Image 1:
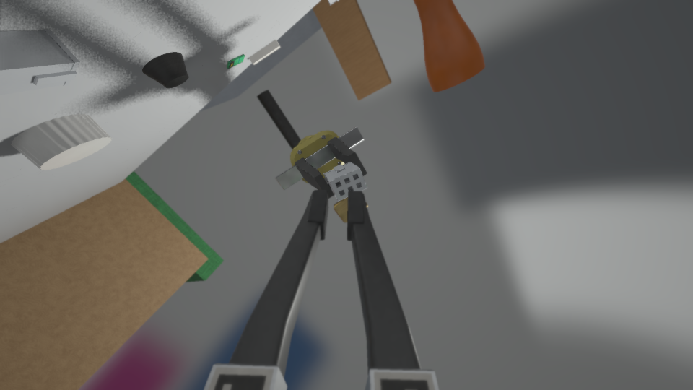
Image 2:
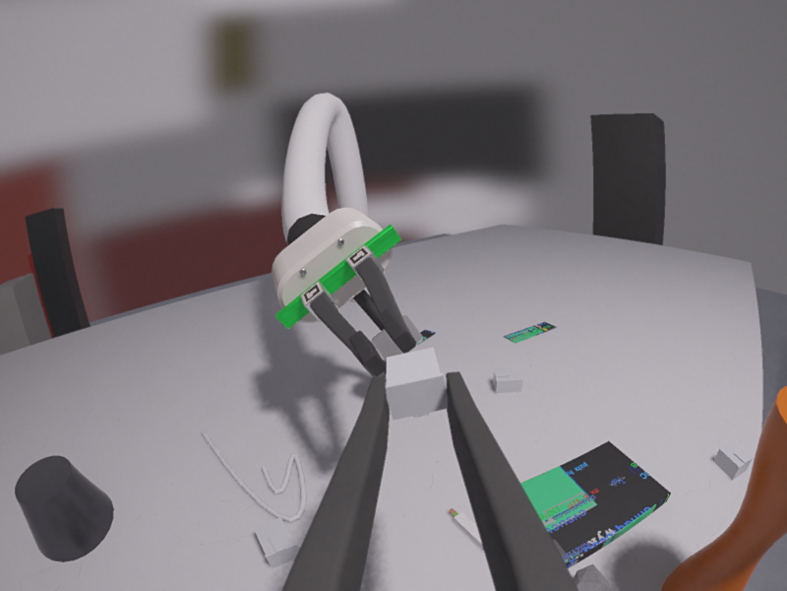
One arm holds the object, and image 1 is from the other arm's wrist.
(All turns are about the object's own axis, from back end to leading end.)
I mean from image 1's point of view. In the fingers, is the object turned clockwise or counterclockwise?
clockwise
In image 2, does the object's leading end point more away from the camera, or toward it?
away
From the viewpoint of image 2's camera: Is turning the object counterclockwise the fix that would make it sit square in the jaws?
no
